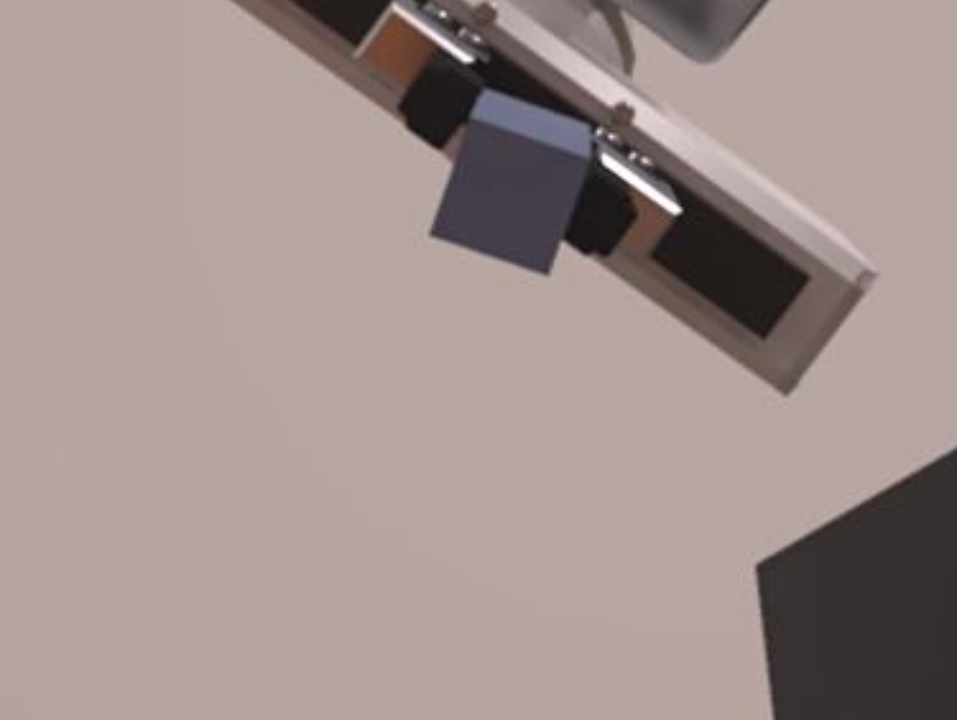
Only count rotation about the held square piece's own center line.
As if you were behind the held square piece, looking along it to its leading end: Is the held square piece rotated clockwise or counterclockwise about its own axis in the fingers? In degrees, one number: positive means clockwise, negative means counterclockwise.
17

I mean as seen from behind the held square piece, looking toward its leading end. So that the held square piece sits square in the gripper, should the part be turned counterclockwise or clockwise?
counterclockwise
